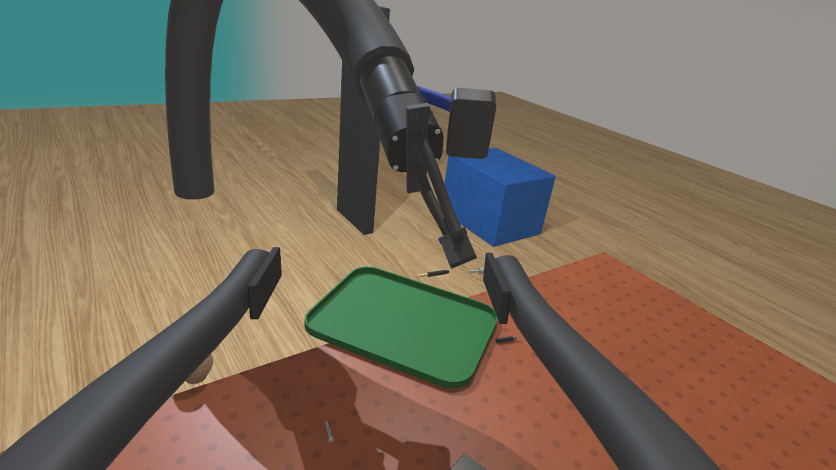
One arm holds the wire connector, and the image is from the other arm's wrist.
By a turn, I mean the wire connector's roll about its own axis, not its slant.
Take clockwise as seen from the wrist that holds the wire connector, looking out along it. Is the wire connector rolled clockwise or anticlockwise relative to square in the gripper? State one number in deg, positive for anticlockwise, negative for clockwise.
-20
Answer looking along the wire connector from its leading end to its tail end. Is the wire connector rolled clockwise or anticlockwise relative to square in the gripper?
Anticlockwise
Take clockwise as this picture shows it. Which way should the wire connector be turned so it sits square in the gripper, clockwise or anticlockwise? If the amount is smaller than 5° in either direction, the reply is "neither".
Clockwise
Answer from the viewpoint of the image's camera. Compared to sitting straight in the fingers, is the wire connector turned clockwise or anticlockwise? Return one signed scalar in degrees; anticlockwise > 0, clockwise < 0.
20
